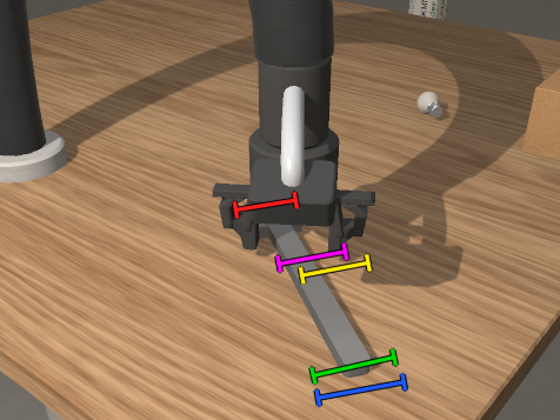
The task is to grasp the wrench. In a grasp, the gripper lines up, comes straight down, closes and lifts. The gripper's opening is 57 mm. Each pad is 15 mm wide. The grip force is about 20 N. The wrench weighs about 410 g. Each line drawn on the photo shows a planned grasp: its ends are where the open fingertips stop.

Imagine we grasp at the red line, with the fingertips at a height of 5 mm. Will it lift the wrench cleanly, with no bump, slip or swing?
No.
